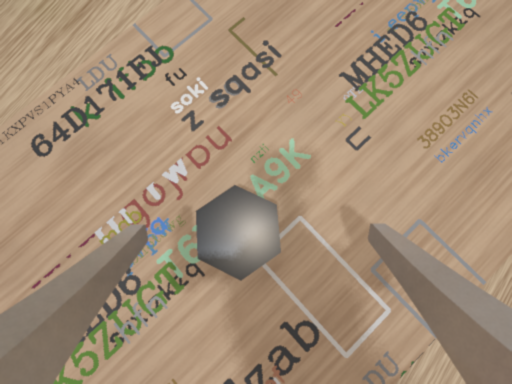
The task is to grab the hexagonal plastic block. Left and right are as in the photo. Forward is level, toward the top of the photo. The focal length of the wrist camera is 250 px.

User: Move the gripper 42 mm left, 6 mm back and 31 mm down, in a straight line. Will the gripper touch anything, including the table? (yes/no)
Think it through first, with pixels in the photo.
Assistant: Path of the gripper's tip: [257, 231] to [185, 242]
Height above the table: 63 mm to 31 mm
Nothing is in the way.
Answer: no
